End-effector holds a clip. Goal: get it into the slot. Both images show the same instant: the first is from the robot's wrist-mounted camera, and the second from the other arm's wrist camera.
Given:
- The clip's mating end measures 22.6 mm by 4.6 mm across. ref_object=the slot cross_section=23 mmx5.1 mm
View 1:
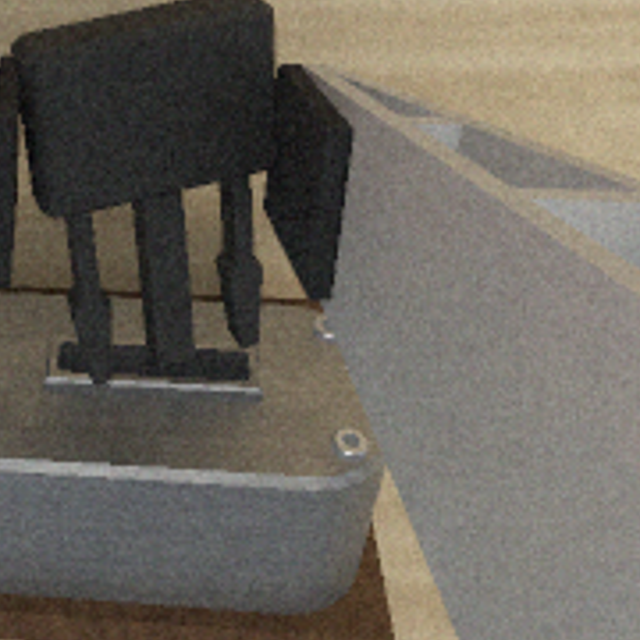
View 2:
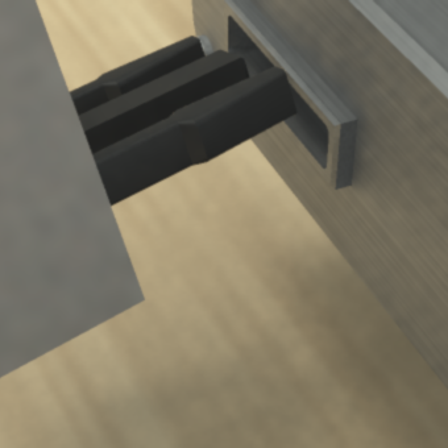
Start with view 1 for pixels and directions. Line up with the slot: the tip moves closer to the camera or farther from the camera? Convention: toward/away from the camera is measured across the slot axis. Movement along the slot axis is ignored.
farther

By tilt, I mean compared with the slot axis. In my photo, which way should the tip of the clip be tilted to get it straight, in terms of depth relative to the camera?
Away from the camera

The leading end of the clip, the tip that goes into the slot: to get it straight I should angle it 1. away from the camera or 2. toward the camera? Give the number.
1

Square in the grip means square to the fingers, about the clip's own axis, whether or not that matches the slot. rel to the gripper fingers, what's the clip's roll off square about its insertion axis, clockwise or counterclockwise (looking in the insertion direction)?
counterclockwise

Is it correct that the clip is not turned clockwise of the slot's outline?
Yes
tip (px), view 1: (170, 354)
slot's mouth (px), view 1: (152, 361)
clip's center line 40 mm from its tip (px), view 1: (142, 40)
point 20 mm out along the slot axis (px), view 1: (161, 235)
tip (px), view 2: (241, 72)
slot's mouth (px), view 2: (274, 88)
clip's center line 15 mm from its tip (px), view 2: (110, 134)
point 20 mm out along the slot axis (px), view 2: (86, 135)
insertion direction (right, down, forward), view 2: [0.89, -0.30, 0.34]
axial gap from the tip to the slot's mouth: 3 mm
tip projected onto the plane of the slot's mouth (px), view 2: (266, 66)
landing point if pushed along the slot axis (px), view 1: (169, 370)
